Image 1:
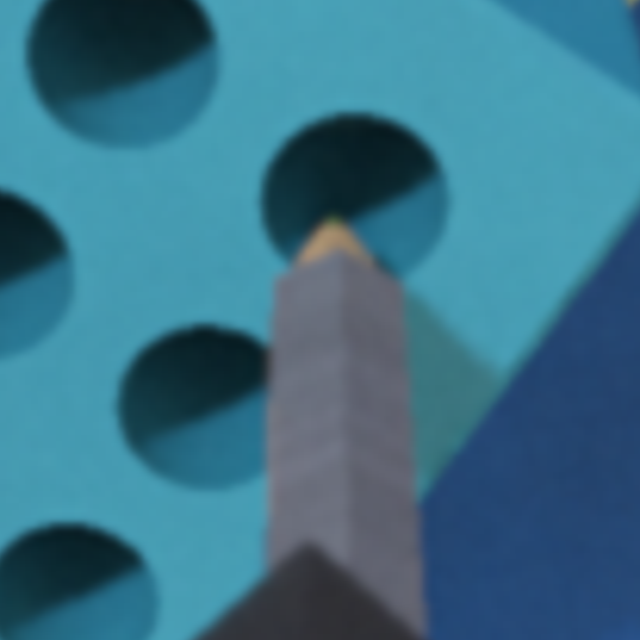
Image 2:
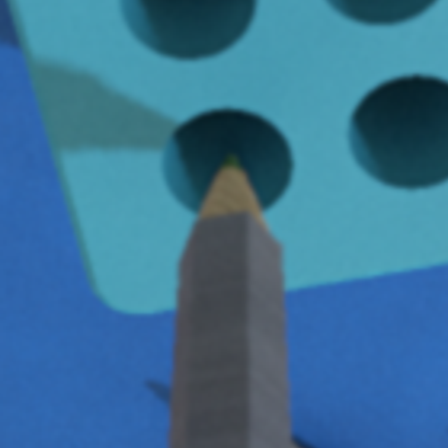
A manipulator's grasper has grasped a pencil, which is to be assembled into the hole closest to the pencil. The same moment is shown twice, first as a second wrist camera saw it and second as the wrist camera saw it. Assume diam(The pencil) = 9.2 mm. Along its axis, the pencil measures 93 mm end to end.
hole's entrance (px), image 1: (354, 202)
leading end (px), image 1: (334, 223)
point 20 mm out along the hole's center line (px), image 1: (358, 324)
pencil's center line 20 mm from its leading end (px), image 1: (336, 348)
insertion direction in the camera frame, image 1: [0.00, -0.50, 0.87]
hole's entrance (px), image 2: (227, 165)
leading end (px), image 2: (230, 159)
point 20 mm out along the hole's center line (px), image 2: (227, 294)
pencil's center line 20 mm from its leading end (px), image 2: (230, 289)
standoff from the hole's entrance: 1.4 mm
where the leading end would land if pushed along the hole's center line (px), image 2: (230, 151)
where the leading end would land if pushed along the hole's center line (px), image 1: (333, 215)

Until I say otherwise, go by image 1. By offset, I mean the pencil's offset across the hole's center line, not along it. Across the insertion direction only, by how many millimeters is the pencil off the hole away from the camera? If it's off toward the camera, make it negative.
+0.9 mm

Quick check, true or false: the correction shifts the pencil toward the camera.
True

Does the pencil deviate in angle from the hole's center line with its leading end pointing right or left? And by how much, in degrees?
0.1 deg left
